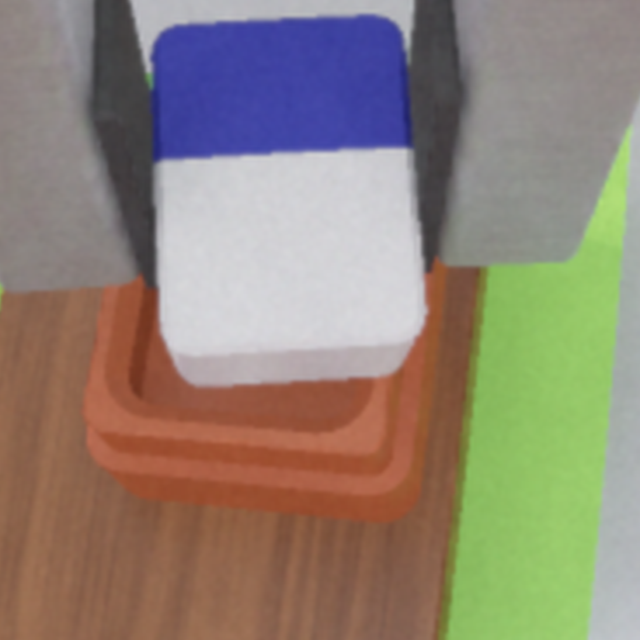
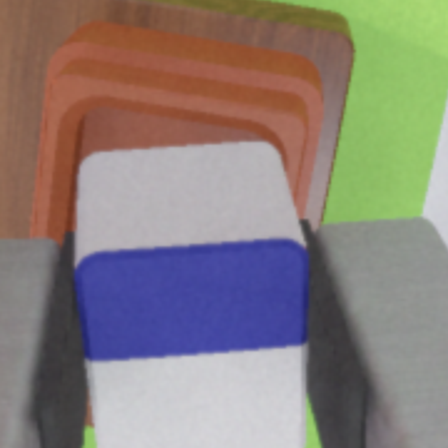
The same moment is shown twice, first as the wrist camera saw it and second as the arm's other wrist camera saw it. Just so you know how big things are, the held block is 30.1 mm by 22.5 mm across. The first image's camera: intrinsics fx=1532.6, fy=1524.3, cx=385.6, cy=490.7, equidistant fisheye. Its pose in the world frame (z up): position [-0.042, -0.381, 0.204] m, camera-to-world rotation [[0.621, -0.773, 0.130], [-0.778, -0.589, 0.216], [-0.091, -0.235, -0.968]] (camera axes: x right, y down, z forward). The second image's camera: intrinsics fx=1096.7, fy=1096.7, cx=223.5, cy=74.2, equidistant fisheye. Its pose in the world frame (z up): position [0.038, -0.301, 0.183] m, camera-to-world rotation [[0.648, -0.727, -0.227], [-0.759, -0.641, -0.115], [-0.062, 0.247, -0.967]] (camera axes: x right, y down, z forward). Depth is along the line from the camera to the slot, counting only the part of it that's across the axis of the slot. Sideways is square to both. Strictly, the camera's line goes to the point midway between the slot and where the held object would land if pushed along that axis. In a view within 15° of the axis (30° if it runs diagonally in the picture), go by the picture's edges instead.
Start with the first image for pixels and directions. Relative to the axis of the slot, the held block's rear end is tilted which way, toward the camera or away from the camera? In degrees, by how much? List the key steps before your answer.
If it were straight, the held block would be seen about 25° from end-on
It's seen about 13° from end-on
Its rear end leans 25 - 13 = 12° toward the camera, so its leading end points away from the camera
So: 12° toward

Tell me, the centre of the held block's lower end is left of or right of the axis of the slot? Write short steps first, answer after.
Leading end at (283, 233), slot at (254, 261)
Gap along the axis ≈ 5.0 mm
Pushed straight in, it lands at (291, 252)
Its miss has a component of 37.5 px right
Scale that way ≈ 9.78 px/mm
Offset = 37.5 / 9.78 = 3.8 mm
So: Right

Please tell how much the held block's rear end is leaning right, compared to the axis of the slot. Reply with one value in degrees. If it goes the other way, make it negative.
+5

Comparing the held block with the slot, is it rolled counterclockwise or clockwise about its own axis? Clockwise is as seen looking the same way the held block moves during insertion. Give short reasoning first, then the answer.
Across its leading end, its midline runs from (177, 239) to (389, 227)
Matched to the slot, that would run from (178, 220) to (389, 246)
So it's rolled about 11° counterclockwise
So: Counterclockwise
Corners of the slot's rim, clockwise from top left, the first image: (168, 121), (387, 133), (349, 417), (118, 396)
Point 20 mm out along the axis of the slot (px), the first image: (216, 179)
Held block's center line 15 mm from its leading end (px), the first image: (284, 194)
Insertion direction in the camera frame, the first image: [0.09, 0.24, 0.97]
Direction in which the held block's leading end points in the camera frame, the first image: [-0.07, 0.07, 1.00]
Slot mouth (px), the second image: (157, 244)
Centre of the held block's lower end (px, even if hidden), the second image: (184, 256)
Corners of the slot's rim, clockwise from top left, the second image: (76, 107), (275, 140), (233, 370), (51, 337)
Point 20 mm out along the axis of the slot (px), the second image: (135, 318)
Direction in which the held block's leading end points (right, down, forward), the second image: [-0.09, -0.41, 0.91]
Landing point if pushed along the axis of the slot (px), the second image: (188, 239)
